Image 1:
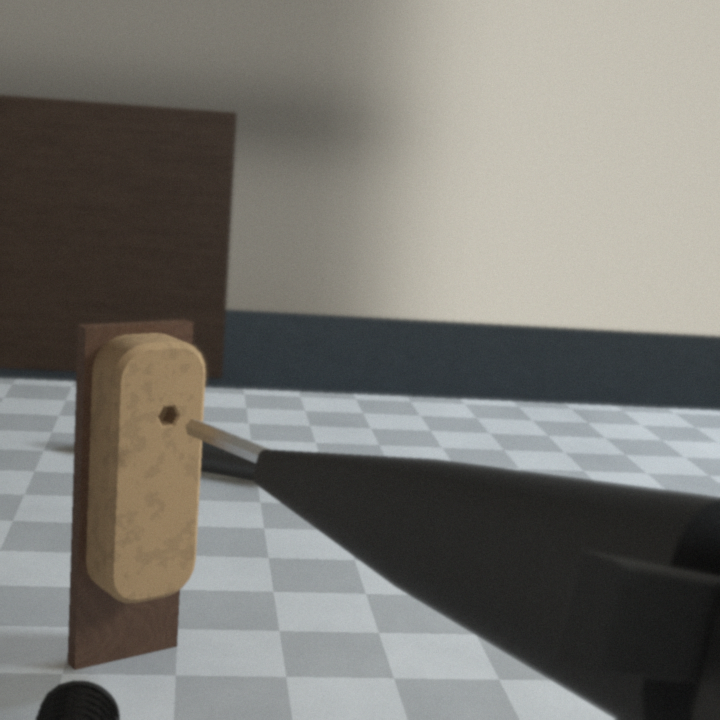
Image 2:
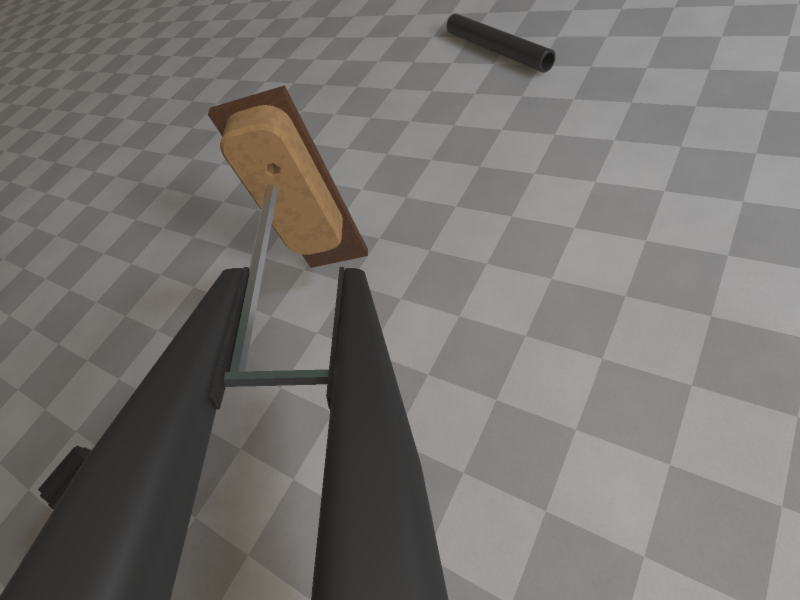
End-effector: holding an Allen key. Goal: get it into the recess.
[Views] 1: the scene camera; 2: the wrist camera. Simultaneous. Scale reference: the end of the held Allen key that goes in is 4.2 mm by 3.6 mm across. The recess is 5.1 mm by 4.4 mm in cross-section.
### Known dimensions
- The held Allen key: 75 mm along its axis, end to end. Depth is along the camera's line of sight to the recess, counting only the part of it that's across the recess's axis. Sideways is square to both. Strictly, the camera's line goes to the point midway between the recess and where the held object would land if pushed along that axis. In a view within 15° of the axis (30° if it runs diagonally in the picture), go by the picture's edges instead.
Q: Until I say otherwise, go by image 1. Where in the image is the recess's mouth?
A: [168, 416]
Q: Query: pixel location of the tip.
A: [192, 427]
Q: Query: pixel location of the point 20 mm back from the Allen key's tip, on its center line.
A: [241, 447]
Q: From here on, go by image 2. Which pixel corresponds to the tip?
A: [271, 188]
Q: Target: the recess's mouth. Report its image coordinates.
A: [272, 170]
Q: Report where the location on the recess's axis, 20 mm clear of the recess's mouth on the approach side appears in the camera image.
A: [264, 210]
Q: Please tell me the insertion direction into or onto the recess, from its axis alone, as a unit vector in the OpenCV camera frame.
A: [-0.01, -0.80, 0.60]
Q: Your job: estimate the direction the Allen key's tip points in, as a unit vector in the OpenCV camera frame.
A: [-0.03, -0.78, 0.62]
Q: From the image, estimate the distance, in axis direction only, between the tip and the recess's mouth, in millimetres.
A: 9.4 mm
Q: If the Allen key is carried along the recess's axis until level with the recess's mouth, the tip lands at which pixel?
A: [275, 170]
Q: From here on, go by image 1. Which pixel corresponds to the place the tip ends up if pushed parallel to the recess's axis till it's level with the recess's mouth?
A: [171, 417]
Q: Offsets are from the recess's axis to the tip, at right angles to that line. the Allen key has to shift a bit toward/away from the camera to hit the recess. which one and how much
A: toward, 0.9 mm
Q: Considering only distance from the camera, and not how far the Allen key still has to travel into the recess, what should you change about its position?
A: Move it closer to the camera
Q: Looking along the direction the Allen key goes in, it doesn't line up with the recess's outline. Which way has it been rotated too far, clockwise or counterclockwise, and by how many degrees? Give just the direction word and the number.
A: clockwise 17
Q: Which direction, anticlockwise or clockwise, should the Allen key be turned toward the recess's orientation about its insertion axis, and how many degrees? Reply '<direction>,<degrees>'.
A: anticlockwise,17
